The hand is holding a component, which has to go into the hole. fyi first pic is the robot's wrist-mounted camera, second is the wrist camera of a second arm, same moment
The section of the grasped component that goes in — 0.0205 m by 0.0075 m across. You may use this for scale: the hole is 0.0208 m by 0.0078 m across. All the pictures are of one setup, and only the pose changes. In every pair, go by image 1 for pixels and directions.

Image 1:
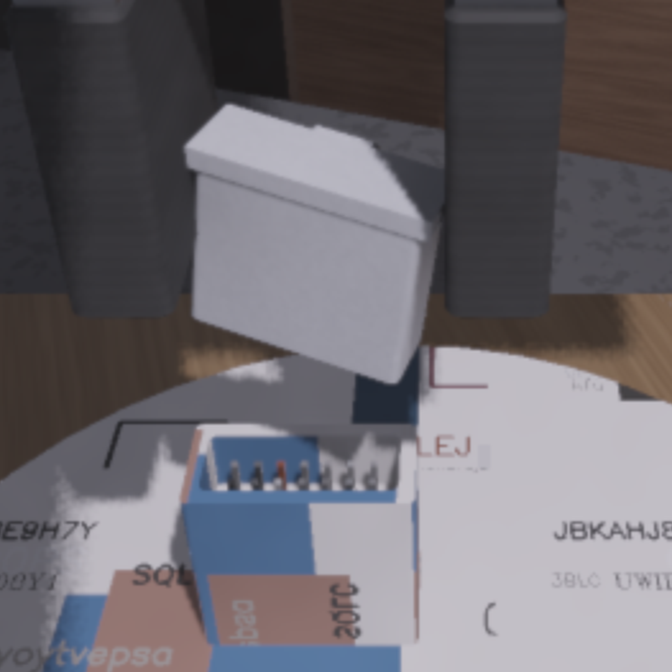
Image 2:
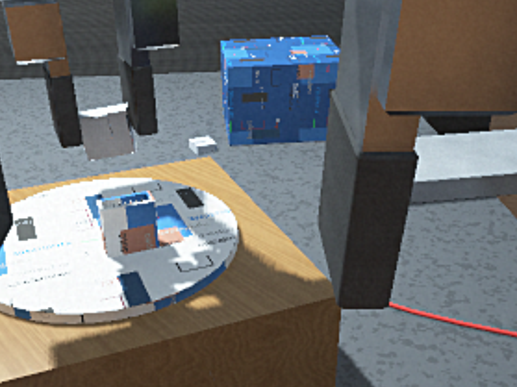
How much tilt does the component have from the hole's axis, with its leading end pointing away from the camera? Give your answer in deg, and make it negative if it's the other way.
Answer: 2

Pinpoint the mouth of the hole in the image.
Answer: (301, 462)

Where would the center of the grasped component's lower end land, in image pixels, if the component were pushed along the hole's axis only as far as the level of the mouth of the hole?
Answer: (320, 483)

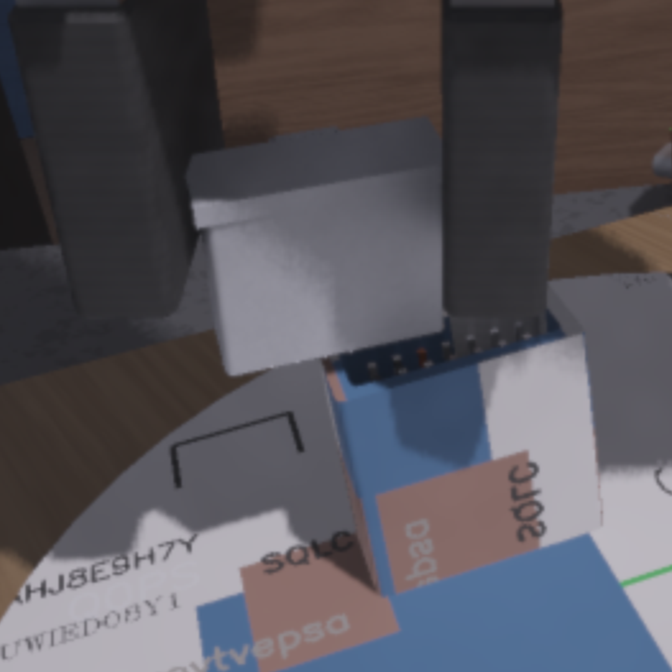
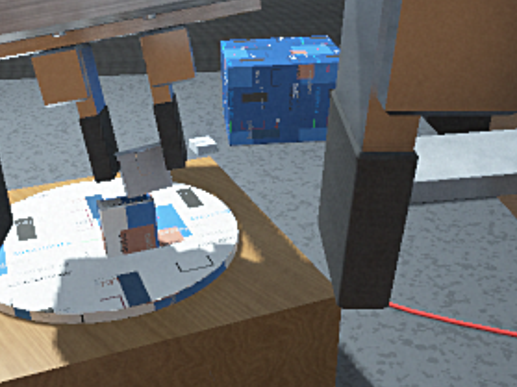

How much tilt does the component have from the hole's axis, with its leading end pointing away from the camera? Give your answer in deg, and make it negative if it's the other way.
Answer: 9

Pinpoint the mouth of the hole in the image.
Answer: (447, 337)

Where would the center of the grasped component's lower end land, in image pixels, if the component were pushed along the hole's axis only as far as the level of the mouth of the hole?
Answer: (336, 359)

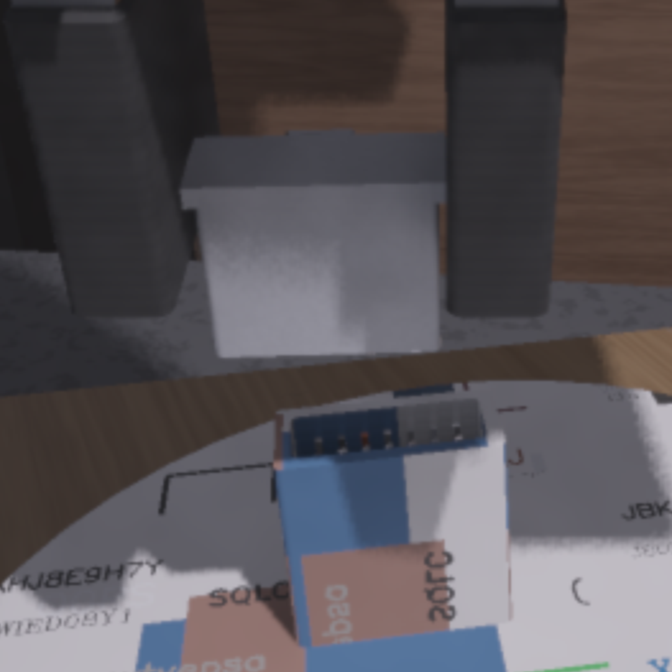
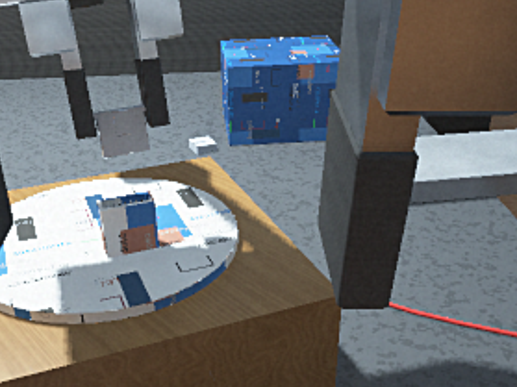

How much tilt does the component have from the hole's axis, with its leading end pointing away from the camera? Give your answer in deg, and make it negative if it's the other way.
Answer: 12

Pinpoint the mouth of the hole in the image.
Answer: (387, 427)

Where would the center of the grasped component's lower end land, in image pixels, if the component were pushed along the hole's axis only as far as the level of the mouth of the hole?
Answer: (346, 486)

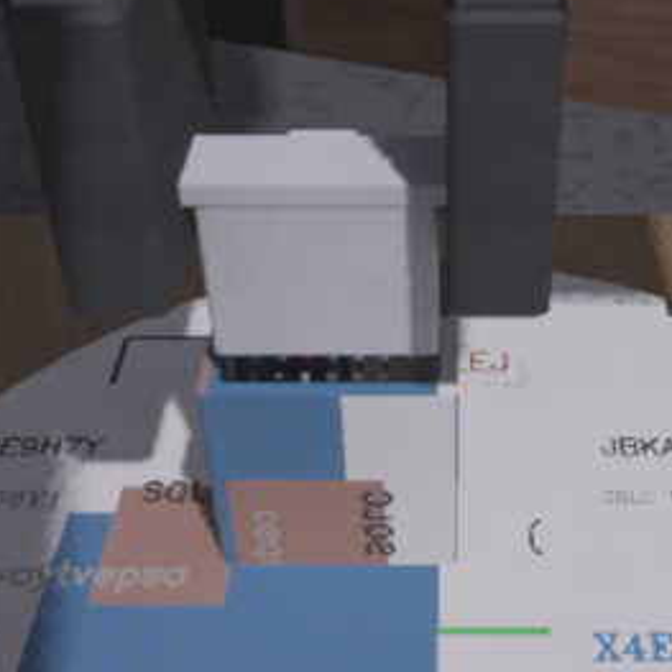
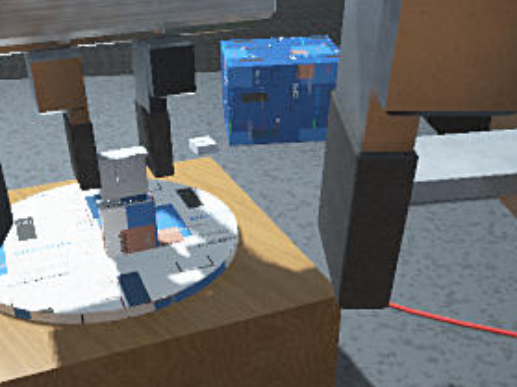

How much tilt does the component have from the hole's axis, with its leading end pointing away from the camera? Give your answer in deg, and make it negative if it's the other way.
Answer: 0

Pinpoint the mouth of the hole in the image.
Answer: (331, 354)

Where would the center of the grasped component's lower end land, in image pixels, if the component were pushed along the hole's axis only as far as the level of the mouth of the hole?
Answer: (331, 354)

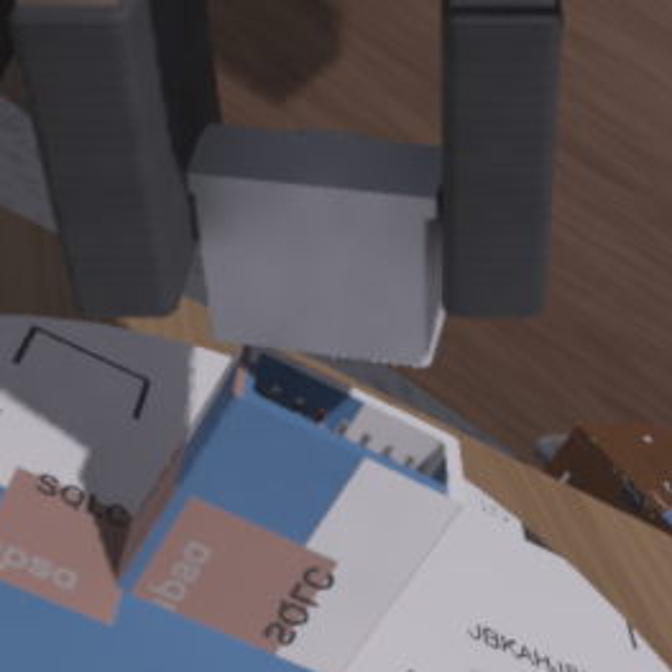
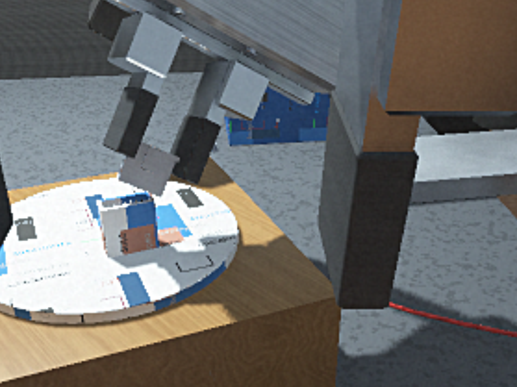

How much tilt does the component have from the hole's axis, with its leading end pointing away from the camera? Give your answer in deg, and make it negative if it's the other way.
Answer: 23

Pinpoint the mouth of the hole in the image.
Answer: (353, 418)

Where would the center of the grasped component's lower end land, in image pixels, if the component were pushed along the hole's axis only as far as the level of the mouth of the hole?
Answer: (299, 377)

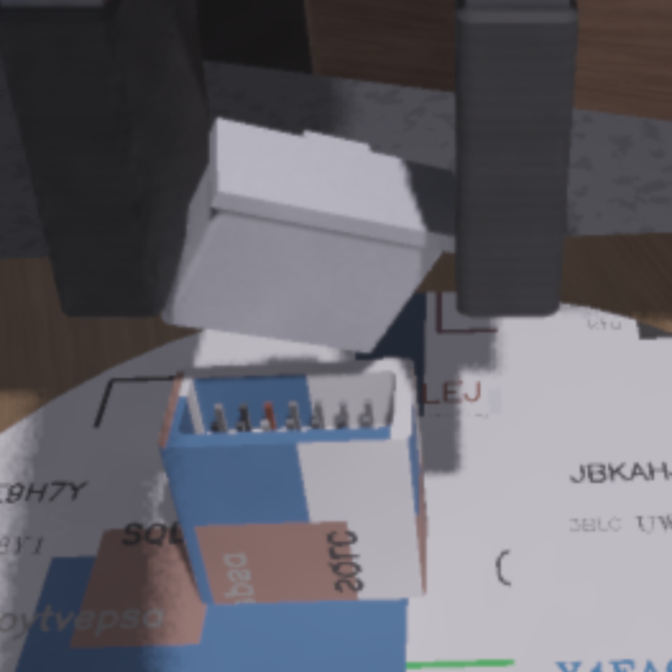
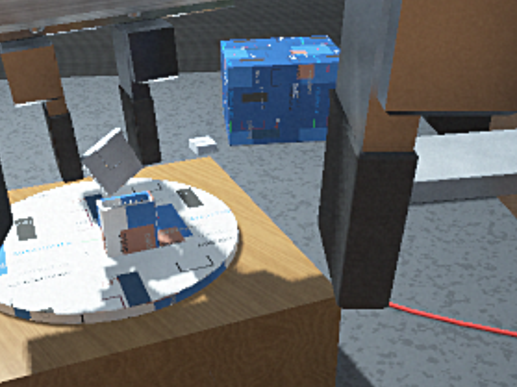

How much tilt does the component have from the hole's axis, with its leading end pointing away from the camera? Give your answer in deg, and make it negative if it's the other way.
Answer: 18

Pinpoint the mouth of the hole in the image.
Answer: (289, 401)

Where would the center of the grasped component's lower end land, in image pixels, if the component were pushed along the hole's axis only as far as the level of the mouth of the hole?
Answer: (282, 386)
